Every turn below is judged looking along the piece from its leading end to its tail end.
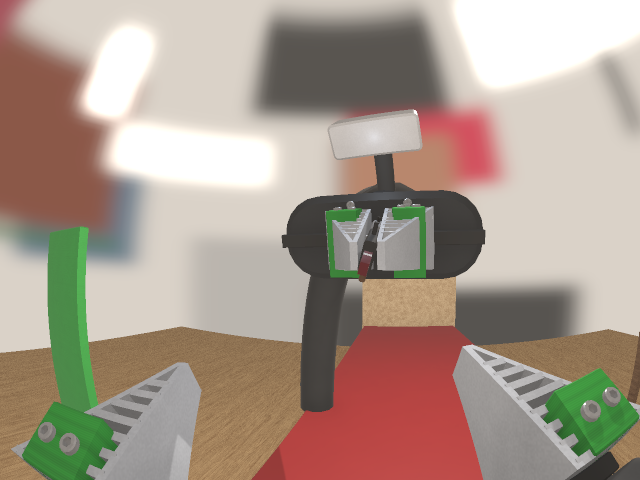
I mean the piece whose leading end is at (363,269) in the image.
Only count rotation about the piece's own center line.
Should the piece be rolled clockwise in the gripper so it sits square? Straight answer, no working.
no
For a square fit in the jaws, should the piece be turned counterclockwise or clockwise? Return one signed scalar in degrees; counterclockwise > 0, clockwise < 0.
+18
